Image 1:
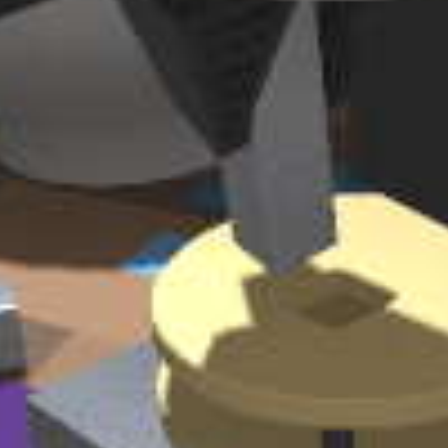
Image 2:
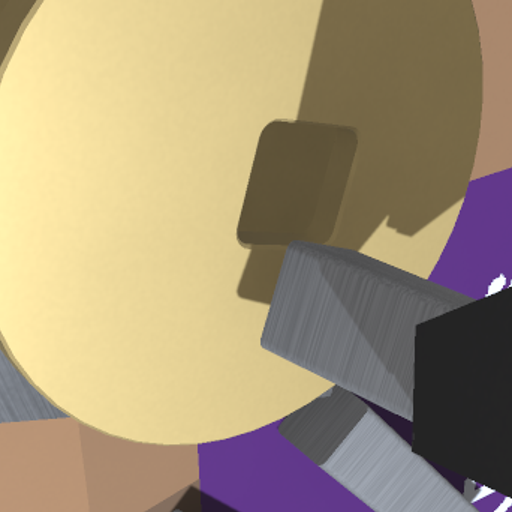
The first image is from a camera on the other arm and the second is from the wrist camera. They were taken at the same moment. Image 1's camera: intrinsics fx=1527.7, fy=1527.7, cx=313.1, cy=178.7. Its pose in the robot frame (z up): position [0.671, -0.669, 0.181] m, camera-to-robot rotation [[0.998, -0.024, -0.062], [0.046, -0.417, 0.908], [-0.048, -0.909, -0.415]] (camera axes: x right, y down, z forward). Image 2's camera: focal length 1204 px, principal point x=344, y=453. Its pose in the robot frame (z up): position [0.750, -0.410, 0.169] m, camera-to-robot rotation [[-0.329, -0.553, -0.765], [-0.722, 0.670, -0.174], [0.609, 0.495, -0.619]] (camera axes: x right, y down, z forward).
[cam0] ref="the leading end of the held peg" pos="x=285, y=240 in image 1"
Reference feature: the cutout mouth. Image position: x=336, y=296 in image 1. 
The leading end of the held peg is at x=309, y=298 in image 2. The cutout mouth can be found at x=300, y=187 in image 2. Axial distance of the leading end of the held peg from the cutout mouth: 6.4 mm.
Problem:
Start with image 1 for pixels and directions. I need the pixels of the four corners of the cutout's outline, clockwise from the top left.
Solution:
x=271, y=298, x=337, y=266, x=401, y=295, x=334, y=329
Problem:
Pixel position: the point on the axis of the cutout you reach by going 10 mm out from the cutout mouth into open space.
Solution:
x=333, y=241
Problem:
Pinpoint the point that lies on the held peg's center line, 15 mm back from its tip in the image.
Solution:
x=275, y=165
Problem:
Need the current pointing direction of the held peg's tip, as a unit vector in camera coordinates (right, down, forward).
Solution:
[0.09, 0.82, 0.56]
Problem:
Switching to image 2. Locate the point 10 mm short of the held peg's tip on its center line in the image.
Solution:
x=371, y=326
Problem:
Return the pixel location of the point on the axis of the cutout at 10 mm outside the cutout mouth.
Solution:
x=351, y=219
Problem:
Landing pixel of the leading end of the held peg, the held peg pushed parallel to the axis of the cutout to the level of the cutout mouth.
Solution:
x=279, y=276
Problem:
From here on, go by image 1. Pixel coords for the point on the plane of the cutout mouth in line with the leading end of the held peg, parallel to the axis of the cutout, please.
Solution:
x=287, y=275
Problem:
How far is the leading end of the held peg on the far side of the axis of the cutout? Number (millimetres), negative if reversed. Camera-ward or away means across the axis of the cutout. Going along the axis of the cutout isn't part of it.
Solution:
+8
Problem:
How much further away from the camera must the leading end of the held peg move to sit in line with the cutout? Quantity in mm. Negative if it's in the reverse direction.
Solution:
-8
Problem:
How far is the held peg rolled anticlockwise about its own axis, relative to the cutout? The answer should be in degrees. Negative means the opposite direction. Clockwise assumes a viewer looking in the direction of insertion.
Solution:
-8.1
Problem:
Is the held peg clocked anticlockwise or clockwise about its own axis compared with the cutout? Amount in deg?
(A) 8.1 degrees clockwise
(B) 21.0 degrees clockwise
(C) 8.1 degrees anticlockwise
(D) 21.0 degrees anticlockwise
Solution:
A
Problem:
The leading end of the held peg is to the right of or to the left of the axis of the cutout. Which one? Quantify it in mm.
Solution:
8 mm left
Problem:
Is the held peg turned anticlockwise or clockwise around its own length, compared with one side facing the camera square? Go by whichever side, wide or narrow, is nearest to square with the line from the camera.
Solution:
anticlockwise
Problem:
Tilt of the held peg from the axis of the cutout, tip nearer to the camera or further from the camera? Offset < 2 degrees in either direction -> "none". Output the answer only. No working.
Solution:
further
